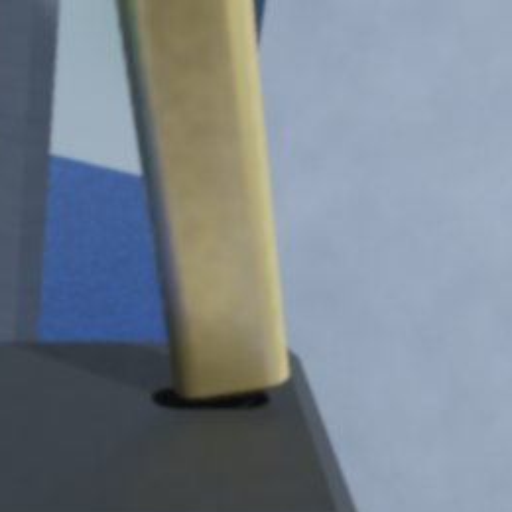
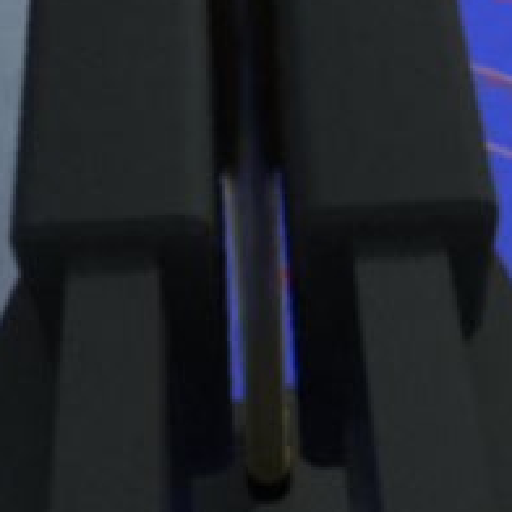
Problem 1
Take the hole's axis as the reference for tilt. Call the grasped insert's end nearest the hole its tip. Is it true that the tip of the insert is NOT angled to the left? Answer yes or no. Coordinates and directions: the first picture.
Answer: yes

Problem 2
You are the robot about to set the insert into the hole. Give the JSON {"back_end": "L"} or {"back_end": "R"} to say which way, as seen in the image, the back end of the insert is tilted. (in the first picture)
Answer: {"back_end": "L"}

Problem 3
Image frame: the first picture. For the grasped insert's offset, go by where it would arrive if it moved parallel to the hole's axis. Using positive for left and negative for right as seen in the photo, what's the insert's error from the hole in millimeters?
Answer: -1.4 mm

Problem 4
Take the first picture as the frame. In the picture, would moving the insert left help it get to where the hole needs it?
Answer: Yes

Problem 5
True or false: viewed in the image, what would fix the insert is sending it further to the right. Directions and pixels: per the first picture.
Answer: False
